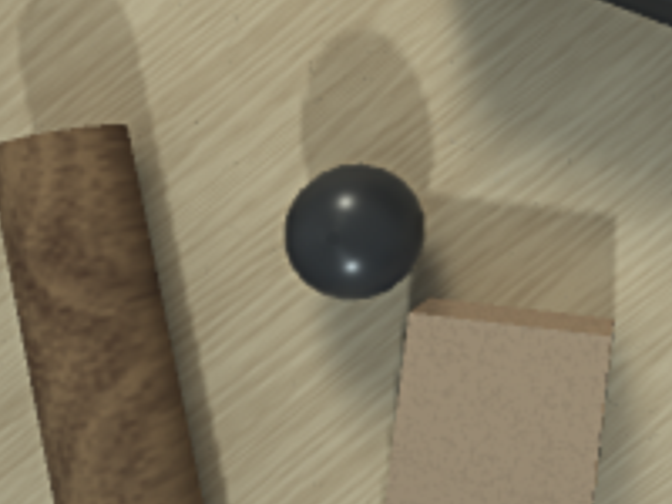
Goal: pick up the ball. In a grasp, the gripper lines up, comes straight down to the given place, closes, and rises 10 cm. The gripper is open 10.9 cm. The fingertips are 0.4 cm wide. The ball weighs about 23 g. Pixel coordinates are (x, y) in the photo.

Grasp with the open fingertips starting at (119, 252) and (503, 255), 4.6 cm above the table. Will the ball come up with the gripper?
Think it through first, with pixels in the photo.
Way in: clear.
Between the pads: nothing. They close 0.4 cm short of it.
Answer: No.
